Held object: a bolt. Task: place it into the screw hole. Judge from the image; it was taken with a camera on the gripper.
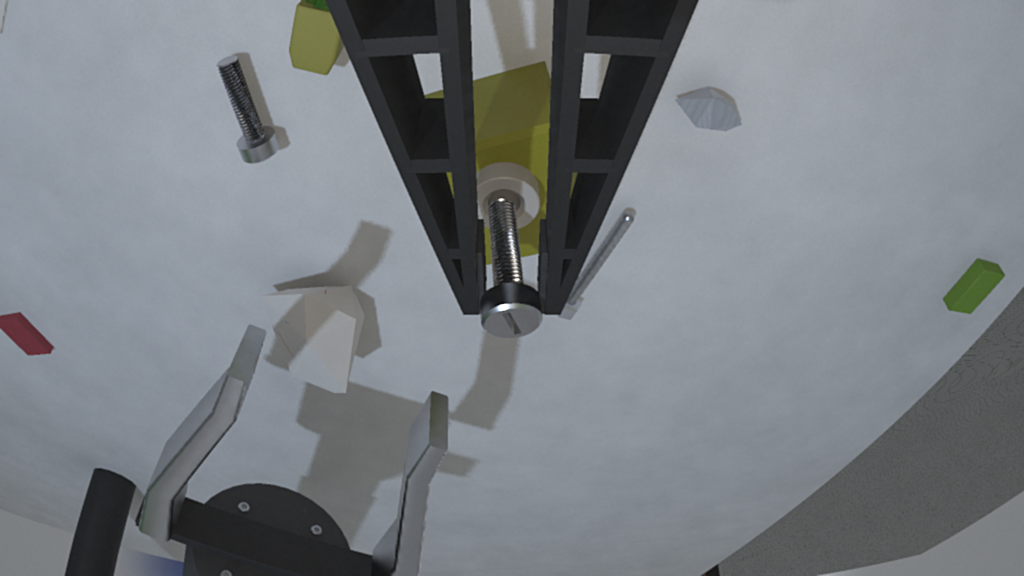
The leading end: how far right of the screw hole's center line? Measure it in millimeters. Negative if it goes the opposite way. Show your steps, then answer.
Leading end at [501, 207], screw hole at [504, 205]
Gap along the axis ≈ 0.6 mm
Pushed straight in, it lands at [501, 206]
Its miss has a component of 2.3 px left
Scale that way ≈ 3.49 px/mm
Offset = 2.3 / 3.49 = 0.7 mm
=> -0.7

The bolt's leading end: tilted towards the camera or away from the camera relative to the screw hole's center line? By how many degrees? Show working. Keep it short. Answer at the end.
Leading end at [501, 207]
30 mm back along its center line: [509, 293]
If it were straight, that would be at [500, 285]
The difference has a component of 8.2 px away from the camera
At about 2.65 px/mm, that's 8.2 / 2.65 = 3.1 mm
Its rear end leans asin(3.1 / 30) = 6° that way, so its leading end points towards the camera
=> 6° towards

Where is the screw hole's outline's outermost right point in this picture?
[520, 206]

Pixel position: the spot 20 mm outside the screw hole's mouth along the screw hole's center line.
[503, 255]

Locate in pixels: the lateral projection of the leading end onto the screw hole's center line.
[504, 207]
